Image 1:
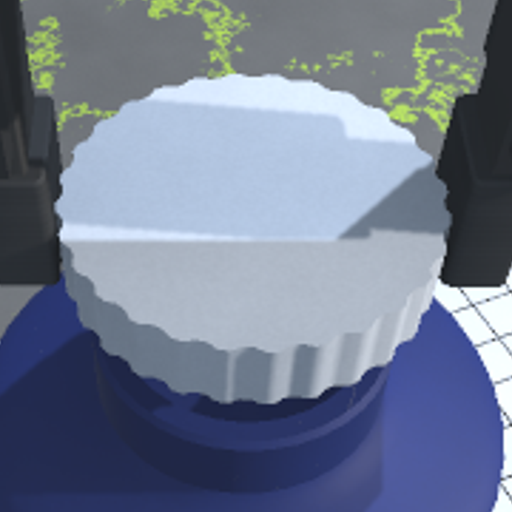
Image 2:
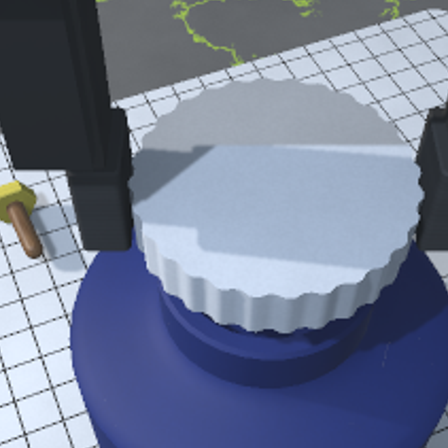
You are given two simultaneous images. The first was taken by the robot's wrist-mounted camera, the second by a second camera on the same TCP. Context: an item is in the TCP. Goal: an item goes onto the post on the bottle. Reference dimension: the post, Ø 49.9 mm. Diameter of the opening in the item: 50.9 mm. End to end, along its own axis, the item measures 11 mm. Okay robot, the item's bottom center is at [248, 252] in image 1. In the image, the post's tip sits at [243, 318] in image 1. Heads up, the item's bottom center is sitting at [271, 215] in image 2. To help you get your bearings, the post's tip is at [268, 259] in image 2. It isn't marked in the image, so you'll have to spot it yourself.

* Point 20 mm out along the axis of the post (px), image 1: [249, 232]
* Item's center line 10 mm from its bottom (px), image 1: [251, 204]
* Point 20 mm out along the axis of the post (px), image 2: [273, 199]
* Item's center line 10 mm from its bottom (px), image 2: [274, 182]
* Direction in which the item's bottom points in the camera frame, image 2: [0.01, 0.54, 0.84]
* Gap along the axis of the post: 15.3 mm
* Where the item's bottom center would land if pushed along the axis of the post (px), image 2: [268, 260]
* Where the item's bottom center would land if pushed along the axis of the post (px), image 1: [243, 317]
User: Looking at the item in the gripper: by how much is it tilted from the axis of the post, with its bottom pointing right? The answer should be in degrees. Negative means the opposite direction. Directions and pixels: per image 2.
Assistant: 0
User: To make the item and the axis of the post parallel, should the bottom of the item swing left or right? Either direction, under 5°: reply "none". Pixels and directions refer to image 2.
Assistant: none
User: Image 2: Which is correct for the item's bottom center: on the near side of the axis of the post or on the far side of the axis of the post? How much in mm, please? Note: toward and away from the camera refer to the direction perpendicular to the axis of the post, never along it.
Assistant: 0.3 mm to the near side
